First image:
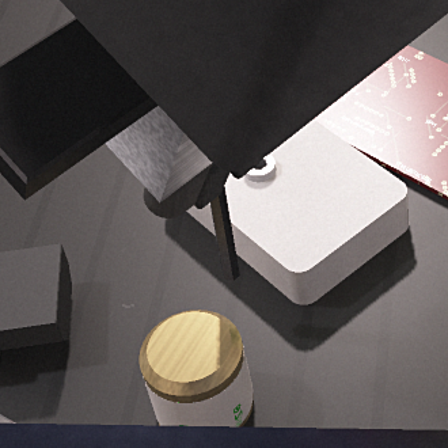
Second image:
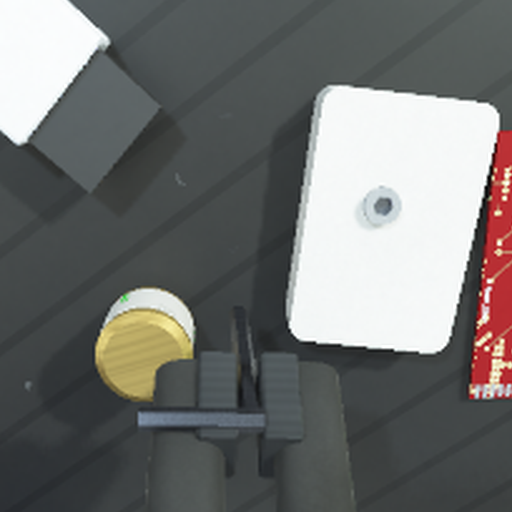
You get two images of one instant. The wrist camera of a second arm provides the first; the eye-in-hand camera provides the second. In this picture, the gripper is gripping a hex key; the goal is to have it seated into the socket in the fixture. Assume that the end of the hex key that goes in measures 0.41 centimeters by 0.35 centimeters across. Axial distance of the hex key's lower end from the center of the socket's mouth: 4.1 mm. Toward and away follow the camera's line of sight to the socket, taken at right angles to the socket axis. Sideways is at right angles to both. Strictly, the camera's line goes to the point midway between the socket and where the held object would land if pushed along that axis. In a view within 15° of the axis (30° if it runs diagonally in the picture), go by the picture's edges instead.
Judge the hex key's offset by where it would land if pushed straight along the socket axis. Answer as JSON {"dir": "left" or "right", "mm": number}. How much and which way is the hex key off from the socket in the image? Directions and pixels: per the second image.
{"dir": "left", "mm": 39}
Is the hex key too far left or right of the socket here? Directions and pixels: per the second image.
left
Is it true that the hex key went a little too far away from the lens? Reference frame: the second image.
Yes
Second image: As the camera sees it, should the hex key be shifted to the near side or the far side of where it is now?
the near side
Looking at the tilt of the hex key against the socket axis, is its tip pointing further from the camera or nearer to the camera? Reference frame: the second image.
nearer
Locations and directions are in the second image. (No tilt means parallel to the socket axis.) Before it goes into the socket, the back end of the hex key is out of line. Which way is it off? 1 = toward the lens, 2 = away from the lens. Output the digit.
2
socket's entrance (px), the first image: [258, 163]
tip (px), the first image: [231, 274]
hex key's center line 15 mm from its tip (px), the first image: [223, 232]
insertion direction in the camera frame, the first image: [0.07, 0.72, 0.69]
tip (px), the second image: [238, 313]
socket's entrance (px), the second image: [383, 206]
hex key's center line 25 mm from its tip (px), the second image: [243, 356]
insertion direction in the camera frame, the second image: [-0.02, -0.38, 0.92]
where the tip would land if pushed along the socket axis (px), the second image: [237, 307]
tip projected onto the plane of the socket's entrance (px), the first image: [234, 286]
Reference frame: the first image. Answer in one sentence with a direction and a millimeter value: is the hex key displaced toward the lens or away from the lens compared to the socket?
It is displaced 37 mm toward the lens.
